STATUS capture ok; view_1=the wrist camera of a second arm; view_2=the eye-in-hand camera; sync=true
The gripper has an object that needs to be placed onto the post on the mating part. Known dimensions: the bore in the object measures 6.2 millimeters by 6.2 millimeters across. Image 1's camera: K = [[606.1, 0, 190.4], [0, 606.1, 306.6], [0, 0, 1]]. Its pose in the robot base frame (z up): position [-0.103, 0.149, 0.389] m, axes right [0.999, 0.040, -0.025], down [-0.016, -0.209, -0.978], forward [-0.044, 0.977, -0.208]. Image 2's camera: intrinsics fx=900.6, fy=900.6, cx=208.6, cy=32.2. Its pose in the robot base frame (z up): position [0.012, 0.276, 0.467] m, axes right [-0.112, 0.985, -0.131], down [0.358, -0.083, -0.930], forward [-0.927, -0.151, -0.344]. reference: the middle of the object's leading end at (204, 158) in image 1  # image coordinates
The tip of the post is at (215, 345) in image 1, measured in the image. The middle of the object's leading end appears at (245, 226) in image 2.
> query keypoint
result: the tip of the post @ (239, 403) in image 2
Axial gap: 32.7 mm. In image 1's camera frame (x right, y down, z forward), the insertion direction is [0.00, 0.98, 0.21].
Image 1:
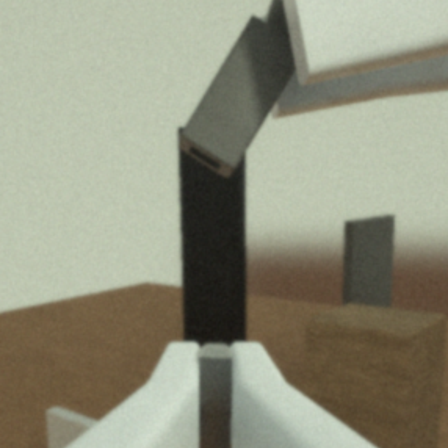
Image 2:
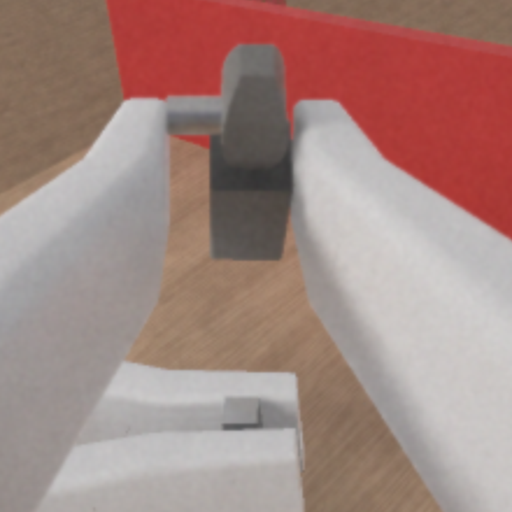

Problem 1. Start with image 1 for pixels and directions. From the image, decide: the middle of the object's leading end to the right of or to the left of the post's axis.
left
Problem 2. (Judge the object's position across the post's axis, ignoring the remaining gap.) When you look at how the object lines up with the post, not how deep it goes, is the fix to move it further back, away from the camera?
No
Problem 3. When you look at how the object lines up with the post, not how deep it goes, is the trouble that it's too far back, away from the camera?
Yes
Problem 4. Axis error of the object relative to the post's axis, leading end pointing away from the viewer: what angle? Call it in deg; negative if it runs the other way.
-11
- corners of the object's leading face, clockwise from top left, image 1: (179, 134), (235, 170), (227, 178), (176, 147)
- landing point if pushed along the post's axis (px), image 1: (204, 338)
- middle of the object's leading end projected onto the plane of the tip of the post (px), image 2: (268, 393)
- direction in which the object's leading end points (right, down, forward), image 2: [0.00, 0.59, 0.81]
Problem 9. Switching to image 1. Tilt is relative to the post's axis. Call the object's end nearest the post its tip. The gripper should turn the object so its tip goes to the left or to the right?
So the tip goes to the right.
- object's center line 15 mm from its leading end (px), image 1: (249, 83)
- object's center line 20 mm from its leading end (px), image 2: (250, 164)
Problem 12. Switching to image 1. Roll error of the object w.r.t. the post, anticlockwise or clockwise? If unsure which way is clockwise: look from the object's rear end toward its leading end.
anticlockwise
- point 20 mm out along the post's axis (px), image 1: (216, 233)
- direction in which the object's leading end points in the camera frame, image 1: [-0.52, 0.85, 0.03]
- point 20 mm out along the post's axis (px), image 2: (224, 304)
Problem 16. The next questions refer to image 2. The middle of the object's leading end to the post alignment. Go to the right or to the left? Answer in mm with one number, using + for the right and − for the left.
-5.0
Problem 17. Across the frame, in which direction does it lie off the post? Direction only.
right
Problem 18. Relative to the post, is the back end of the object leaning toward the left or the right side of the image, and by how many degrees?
Toward the right side, 4 degrees
